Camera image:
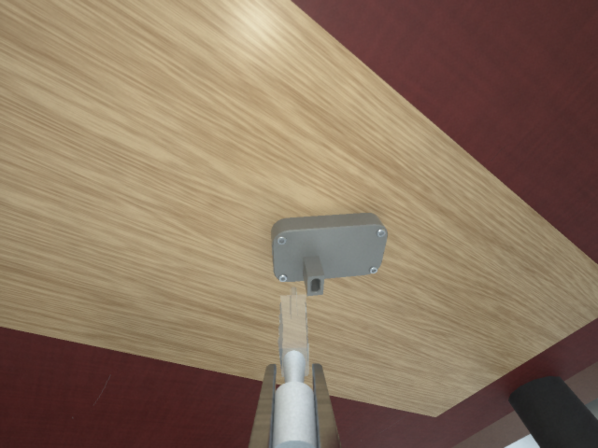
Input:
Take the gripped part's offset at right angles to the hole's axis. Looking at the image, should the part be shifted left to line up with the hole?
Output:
No
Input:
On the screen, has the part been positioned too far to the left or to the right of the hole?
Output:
It has been positioned too far to the left.
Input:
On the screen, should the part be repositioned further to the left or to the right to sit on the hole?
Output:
It should be repositioned further to the right.
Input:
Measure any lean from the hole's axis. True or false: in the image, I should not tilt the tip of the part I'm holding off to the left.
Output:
False
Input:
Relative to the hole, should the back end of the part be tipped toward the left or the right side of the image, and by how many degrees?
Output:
Toward the right side, 6 degrees
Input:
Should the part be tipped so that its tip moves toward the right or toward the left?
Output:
Its tip should move toward the left.
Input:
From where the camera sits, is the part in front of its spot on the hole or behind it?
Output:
in front
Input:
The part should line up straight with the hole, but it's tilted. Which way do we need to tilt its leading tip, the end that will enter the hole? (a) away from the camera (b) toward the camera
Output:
b
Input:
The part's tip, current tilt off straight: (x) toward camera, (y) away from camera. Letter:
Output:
y
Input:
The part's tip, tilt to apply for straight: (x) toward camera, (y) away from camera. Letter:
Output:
x
